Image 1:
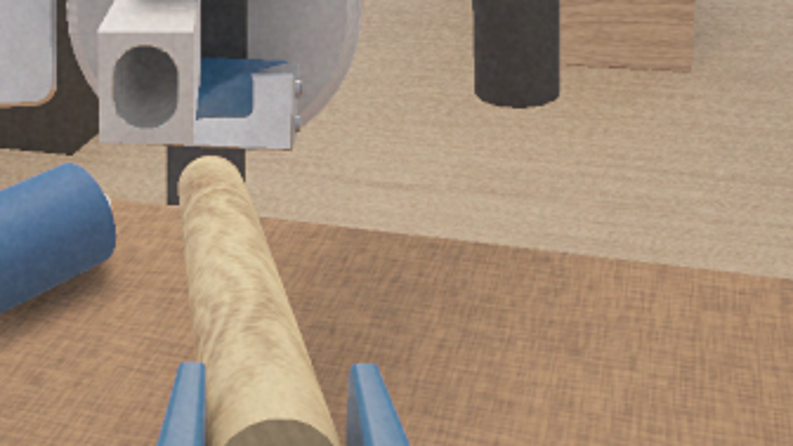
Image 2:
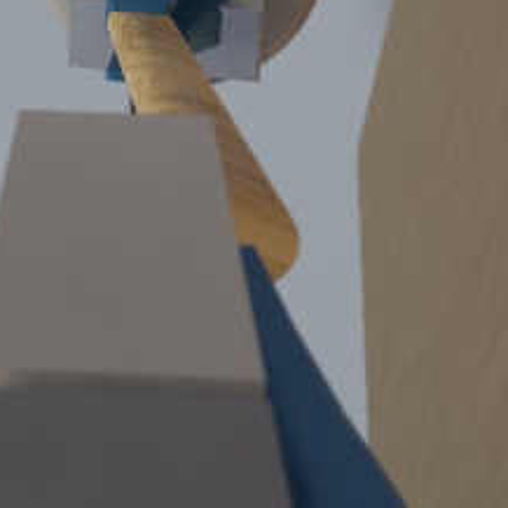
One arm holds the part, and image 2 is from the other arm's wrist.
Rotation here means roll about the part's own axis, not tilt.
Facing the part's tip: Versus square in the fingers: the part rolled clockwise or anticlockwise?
clockwise
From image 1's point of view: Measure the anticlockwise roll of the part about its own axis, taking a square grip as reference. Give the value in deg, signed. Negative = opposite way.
26
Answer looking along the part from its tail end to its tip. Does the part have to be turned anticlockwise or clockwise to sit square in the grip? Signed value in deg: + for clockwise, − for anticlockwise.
26
